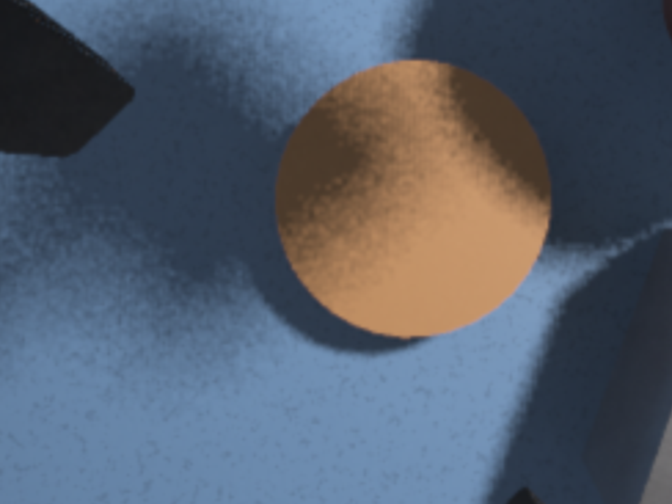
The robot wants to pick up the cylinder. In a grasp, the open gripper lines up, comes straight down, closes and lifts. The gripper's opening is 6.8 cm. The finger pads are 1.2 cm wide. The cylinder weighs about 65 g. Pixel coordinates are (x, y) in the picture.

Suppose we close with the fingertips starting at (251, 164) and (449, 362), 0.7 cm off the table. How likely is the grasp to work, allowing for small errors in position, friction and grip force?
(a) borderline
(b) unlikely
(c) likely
a
